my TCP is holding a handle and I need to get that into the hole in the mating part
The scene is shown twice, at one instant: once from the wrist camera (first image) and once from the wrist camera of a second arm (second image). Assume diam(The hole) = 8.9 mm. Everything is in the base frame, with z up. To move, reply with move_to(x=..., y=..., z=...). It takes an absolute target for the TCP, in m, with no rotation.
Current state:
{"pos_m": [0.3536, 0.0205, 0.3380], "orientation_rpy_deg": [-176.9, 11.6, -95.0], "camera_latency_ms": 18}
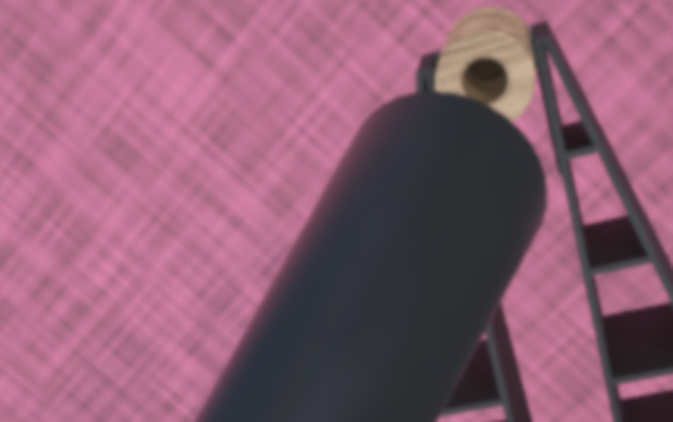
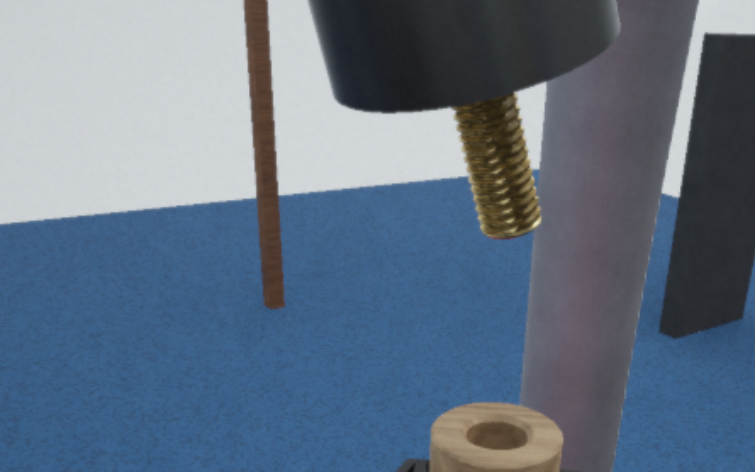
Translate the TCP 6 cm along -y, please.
move_to(x=0.3536, y=-0.0395, z=0.3380)
